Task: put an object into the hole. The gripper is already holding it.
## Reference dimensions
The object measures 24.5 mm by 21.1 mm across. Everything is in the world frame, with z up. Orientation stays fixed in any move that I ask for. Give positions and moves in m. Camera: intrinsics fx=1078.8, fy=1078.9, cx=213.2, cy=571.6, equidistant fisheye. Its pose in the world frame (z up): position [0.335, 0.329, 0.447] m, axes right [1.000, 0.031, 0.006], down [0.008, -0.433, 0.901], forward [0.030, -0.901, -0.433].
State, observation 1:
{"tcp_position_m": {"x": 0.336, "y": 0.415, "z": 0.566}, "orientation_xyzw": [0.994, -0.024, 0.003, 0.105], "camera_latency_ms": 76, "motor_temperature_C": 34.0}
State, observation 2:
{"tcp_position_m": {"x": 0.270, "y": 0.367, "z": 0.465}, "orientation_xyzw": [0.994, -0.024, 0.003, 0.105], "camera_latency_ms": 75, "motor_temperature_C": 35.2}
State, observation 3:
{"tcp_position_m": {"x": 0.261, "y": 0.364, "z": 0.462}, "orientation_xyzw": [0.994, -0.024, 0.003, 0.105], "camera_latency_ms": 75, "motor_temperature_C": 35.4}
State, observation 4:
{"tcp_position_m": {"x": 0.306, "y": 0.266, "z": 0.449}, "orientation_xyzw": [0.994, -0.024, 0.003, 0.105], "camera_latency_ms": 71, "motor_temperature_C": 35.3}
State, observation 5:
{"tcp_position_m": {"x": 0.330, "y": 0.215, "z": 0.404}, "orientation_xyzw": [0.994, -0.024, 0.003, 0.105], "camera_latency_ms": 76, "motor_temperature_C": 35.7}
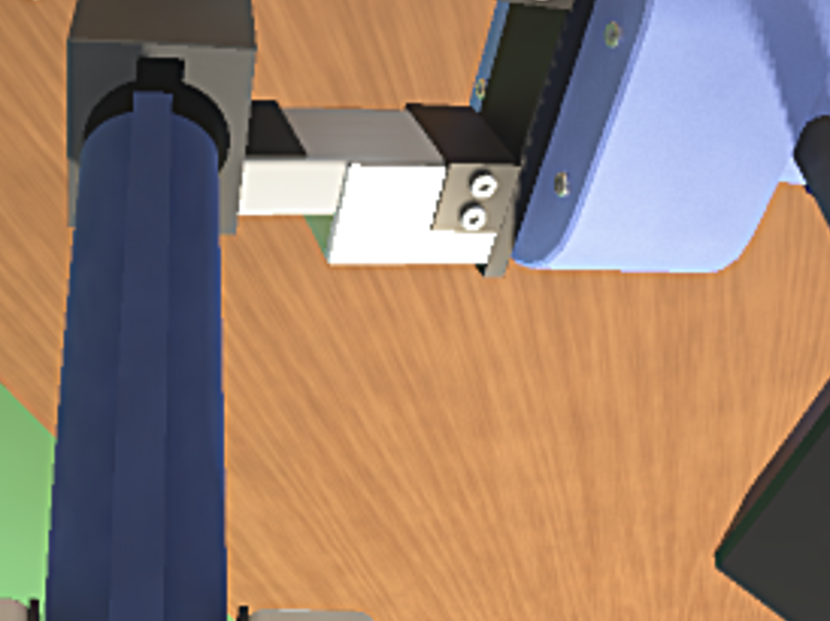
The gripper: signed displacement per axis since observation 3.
{"x": 0.069, "y": -0.149, "z": -0.058}
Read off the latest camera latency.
76 ms
